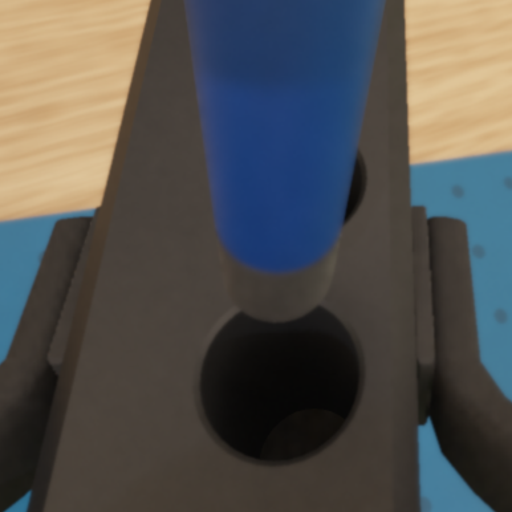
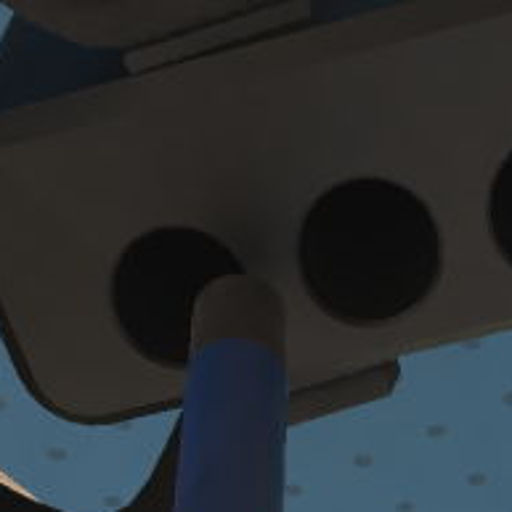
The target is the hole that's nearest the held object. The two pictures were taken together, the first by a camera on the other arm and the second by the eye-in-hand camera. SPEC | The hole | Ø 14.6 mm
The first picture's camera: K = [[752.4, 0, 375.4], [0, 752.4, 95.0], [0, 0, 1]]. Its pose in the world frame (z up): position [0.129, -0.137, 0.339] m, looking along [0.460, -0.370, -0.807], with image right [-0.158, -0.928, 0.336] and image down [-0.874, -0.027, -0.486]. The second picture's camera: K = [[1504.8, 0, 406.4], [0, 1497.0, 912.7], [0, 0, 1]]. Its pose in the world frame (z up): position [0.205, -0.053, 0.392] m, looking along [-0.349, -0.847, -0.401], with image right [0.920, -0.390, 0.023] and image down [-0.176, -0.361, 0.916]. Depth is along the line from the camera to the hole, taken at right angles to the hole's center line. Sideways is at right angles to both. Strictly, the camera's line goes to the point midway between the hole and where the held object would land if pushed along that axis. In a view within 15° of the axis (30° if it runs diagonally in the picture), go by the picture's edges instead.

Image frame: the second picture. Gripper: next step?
Swing the held object's tail end 7° nearer to the camera, pivoting on its leading end. Shift the held object 6.2 mm to the left and 2.9 mm further from the camera. Then guide it straight in.
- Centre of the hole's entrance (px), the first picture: (279, 372)
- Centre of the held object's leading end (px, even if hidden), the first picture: (278, 271)
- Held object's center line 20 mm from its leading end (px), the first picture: (281, 161)
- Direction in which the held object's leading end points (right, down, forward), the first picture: [-0.12, 0.56, 0.82]
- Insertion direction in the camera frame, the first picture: [0.00, 0.59, 0.81]
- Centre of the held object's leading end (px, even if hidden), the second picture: (241, 313)
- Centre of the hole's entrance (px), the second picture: (182, 300)
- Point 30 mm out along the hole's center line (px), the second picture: (158, 443)
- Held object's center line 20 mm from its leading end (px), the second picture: (234, 432)
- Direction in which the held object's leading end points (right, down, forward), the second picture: [-0.03, -0.80, 0.60]
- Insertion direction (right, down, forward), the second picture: [-0.03, -0.72, 0.69]
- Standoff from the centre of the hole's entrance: 6.7 mm
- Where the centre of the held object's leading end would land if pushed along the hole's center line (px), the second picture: (244, 285)
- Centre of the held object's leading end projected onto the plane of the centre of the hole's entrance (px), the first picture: (285, 299)

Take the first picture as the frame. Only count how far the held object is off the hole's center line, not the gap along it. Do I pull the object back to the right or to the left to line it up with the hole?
left

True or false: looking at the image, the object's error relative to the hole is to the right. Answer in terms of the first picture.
True
